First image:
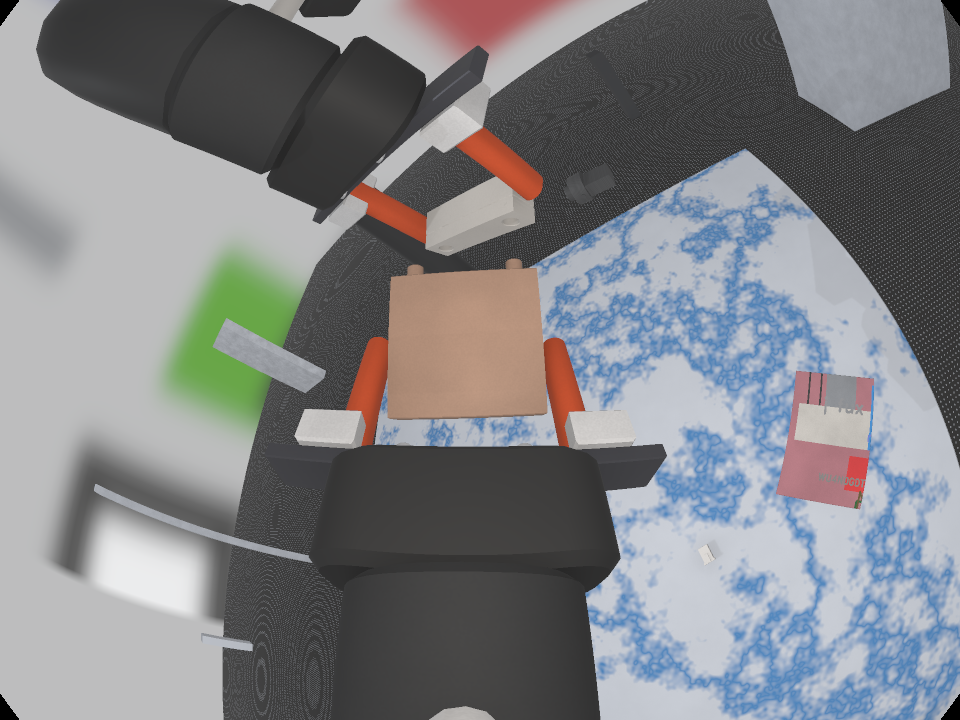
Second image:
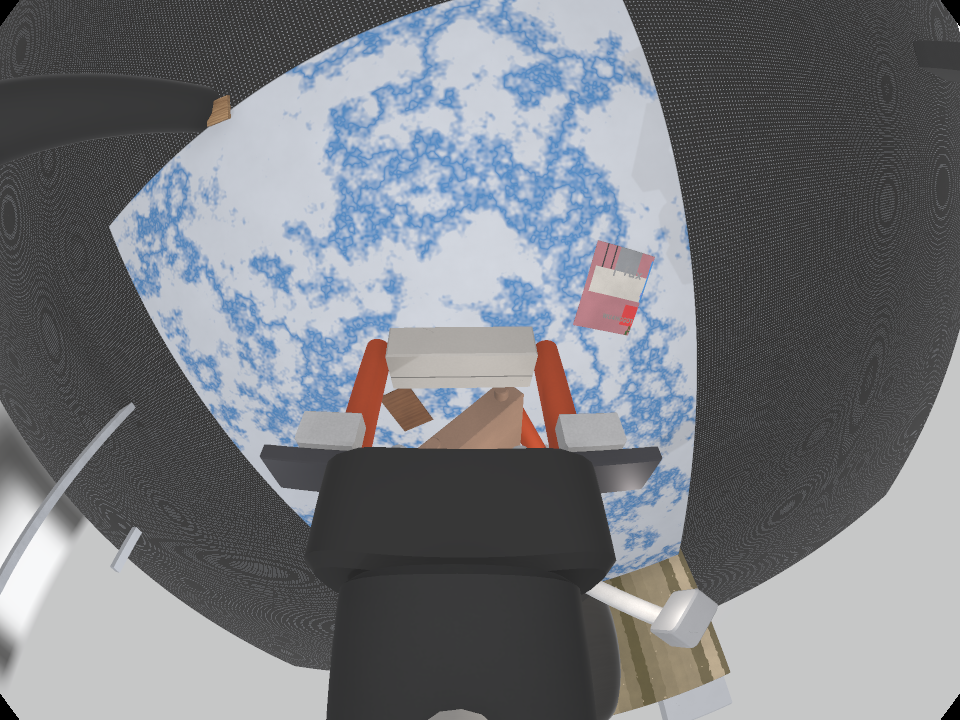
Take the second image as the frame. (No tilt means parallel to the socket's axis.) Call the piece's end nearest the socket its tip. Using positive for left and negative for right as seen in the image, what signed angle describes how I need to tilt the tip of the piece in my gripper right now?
-6°
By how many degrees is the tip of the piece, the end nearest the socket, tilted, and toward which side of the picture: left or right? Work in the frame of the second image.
6° to the left
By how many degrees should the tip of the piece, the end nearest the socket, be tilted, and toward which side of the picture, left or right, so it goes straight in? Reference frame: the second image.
6° to the right
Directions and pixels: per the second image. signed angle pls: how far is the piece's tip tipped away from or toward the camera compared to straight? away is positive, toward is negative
+4°
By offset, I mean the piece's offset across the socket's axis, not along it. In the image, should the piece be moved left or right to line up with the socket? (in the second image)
Left
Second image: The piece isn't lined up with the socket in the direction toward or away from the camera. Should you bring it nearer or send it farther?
Farther
